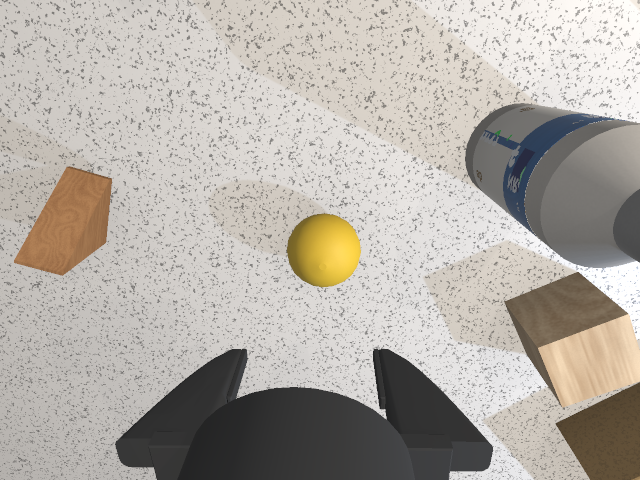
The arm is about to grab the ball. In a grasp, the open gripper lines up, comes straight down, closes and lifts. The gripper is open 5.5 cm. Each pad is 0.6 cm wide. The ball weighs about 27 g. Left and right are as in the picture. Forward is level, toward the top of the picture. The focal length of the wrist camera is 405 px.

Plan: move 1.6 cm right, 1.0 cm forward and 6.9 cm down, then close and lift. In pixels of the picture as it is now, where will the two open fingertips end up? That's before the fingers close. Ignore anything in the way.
(296, 263) and (391, 263)

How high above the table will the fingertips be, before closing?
3.2 cm

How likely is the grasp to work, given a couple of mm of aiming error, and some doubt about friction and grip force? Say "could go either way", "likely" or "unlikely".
unlikely
